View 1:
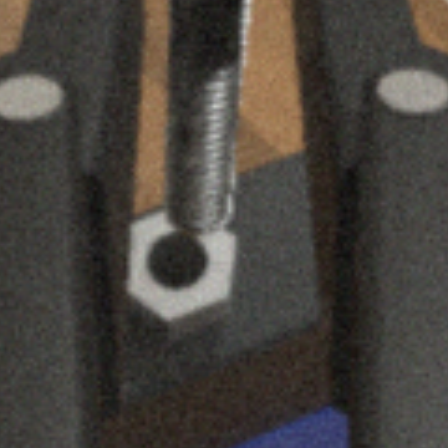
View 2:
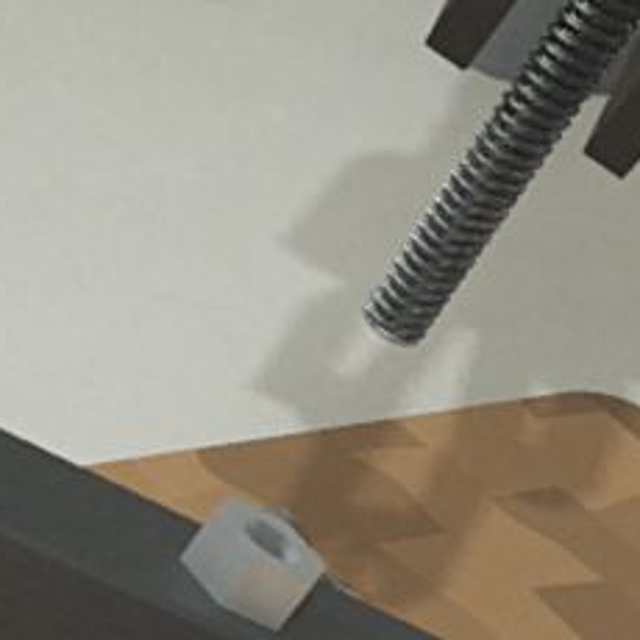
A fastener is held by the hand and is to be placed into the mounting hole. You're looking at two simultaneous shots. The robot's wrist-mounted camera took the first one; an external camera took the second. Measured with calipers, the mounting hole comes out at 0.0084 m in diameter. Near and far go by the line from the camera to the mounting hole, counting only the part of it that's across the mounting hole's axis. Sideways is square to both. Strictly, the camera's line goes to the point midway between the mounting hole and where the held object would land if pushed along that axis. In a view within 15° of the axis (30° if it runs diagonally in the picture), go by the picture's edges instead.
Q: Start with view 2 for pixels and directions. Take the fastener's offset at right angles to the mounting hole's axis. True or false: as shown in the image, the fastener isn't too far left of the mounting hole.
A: False
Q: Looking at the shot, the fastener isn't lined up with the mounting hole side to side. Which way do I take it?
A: Right
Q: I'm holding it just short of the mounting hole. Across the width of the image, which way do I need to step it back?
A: To the right.
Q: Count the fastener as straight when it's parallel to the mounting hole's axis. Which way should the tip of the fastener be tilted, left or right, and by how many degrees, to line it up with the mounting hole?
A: Left, 2 degrees
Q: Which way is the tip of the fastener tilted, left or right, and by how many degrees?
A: Right, 2 degrees
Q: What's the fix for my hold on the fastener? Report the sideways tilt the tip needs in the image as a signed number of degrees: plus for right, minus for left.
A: -2°
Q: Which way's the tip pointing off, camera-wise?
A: Away from the camera.
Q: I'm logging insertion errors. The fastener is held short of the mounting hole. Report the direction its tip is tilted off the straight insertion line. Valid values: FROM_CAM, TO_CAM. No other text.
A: FROM_CAM
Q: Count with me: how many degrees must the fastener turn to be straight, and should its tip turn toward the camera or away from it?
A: 10 degrees, toward the camera.
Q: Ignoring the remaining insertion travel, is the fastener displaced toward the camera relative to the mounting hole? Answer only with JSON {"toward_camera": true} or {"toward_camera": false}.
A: {"toward_camera": false}
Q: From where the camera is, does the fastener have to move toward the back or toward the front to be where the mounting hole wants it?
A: front
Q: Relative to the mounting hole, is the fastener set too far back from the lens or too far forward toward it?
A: Too far back from the lens, 6 mm.
